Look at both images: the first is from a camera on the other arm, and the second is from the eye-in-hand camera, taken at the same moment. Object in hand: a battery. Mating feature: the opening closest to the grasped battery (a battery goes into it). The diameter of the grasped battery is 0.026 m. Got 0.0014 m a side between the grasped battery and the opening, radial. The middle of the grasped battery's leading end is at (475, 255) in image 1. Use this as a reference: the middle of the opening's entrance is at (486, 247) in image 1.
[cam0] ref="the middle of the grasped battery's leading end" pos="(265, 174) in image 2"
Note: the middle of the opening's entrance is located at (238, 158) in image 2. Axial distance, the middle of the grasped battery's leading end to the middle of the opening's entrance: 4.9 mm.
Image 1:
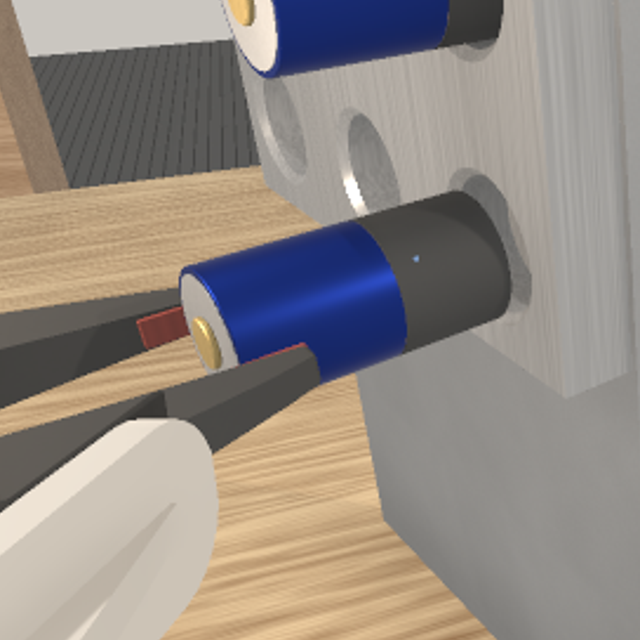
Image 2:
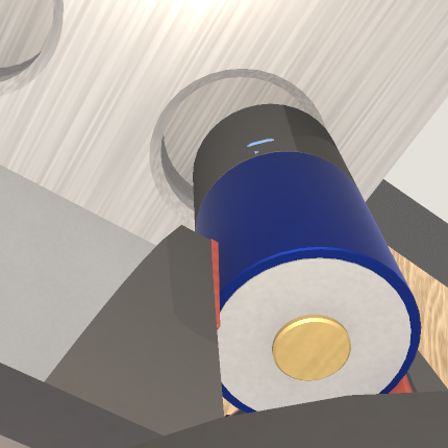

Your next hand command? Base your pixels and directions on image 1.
Move the battery 4.6 mm away from the viewer. Then push it straight in.
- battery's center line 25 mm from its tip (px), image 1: (353, 295)
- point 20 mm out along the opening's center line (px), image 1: (393, 276)
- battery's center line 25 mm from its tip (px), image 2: (283, 242)
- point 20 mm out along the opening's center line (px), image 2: (245, 204)
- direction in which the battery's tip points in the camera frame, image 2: [-0.01, -0.49, 0.87]
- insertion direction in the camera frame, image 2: [0.01, -0.48, 0.88]
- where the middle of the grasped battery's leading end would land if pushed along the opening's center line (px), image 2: (263, 163)
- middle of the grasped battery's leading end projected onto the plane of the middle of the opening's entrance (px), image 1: (497, 248)
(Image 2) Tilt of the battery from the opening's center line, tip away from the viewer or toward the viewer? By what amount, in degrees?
1.1° toward
